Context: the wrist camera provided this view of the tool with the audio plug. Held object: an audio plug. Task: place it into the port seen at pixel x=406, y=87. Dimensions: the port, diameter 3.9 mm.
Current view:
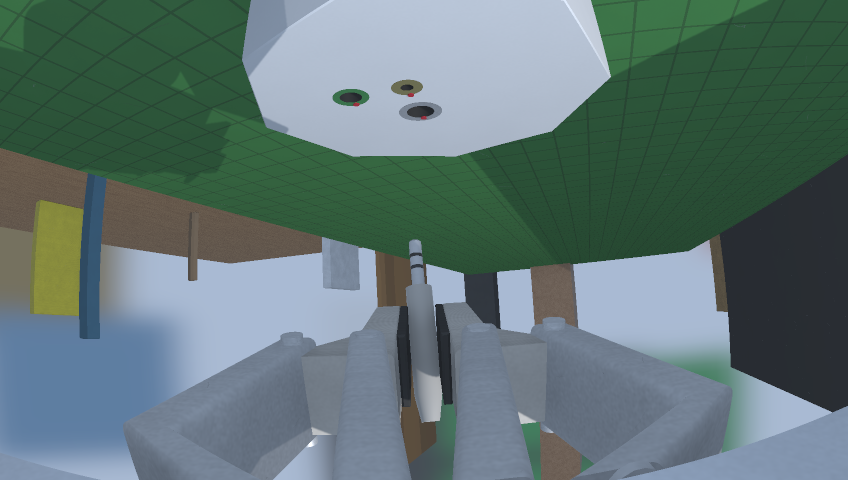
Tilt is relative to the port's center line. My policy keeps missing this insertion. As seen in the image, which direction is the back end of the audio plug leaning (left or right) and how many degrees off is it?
Right, 2 degrees
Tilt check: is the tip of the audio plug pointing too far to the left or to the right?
left
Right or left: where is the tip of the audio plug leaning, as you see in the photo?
left
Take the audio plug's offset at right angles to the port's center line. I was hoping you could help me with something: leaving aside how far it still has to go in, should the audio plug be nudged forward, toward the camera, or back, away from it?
forward
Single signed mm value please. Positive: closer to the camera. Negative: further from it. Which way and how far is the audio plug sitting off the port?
-6.8
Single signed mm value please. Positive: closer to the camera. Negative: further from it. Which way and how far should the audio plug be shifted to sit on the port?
6.8
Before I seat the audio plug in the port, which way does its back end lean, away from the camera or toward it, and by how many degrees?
Toward the camera, by 14 degrees.
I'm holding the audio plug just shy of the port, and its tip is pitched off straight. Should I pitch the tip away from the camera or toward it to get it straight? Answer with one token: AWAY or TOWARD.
TOWARD
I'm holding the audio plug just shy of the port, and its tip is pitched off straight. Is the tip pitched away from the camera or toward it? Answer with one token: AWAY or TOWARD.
AWAY
